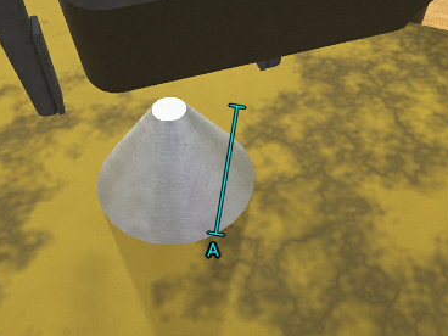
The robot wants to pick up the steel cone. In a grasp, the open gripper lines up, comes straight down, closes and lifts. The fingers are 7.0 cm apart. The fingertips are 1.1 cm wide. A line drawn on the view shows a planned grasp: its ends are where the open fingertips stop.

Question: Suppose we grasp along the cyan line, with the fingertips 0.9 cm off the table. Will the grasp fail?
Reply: Yes
